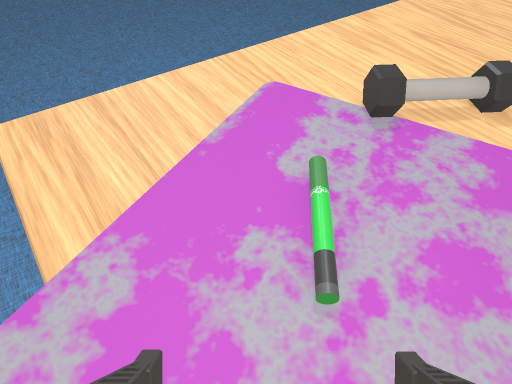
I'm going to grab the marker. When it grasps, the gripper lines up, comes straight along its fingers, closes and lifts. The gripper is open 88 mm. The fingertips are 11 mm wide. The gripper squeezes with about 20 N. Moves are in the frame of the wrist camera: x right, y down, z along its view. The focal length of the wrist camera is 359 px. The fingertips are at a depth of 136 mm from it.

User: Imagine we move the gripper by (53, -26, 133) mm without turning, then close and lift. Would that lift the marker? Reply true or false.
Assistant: true

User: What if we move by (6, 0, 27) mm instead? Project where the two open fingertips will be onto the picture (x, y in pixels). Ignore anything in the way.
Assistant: (192, 338) and (385, 339)

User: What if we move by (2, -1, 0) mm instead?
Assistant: (168, 366) and (399, 367)
